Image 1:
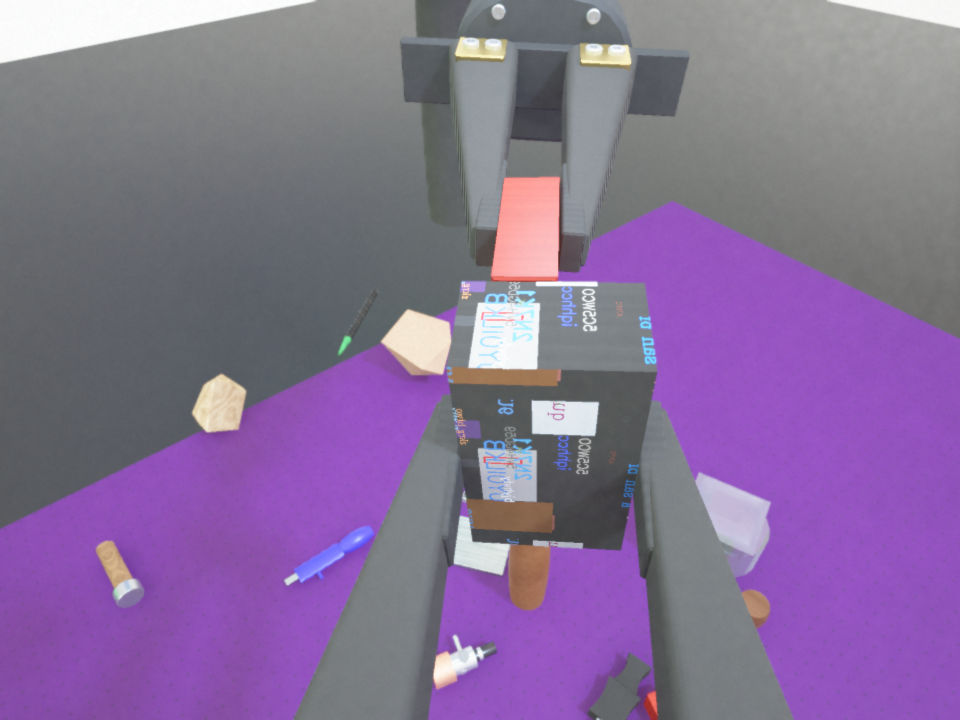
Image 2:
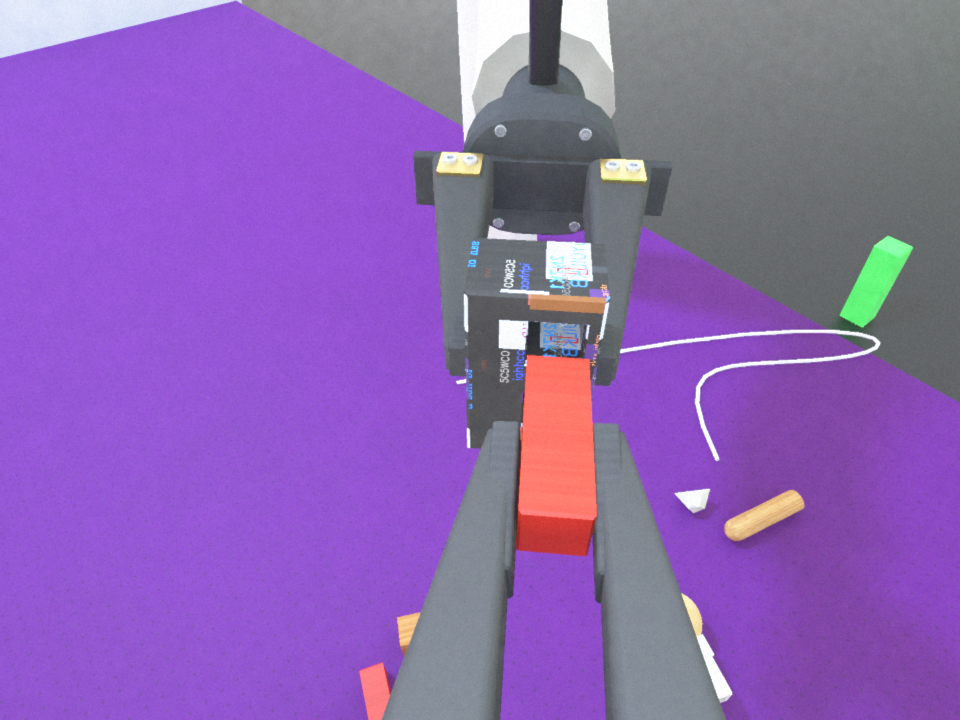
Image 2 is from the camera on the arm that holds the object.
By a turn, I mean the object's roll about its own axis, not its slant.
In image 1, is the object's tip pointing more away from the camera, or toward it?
Toward

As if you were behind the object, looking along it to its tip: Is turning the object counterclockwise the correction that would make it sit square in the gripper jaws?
Yes

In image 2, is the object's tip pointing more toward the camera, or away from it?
Away
